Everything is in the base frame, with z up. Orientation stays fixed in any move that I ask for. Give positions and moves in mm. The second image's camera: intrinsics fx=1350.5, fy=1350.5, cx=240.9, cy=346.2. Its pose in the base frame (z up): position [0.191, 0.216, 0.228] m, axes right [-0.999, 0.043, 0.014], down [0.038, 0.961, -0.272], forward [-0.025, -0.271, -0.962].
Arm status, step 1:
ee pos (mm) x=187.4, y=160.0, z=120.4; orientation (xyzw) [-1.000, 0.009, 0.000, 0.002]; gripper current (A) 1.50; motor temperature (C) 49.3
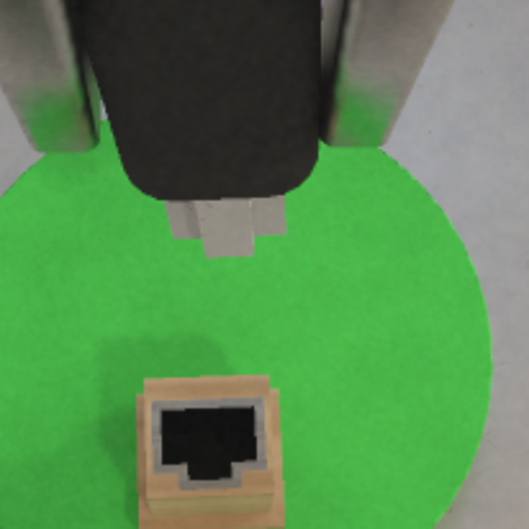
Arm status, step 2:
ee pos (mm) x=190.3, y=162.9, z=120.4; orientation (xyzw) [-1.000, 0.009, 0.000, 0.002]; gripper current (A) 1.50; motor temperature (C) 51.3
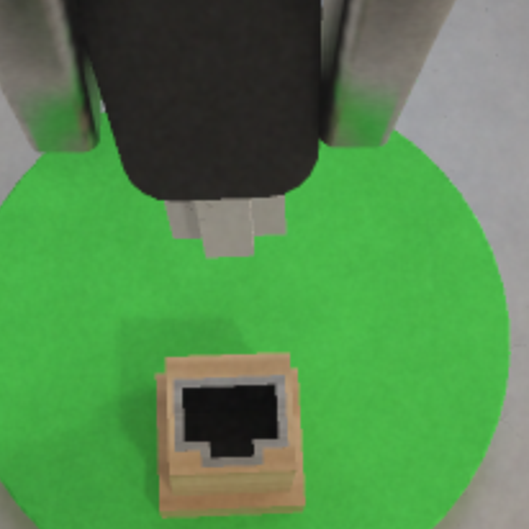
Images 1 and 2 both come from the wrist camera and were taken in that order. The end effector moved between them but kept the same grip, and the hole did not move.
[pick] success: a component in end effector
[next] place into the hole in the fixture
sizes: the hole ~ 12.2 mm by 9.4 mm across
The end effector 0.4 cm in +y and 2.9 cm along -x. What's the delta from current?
x=-29.0, y=4.0, z=0.0
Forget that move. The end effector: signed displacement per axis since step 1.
x=2.9, y=2.9, z=0.0
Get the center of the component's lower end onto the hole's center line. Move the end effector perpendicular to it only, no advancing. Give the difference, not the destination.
x=0.1, y=12.5, z=0.0
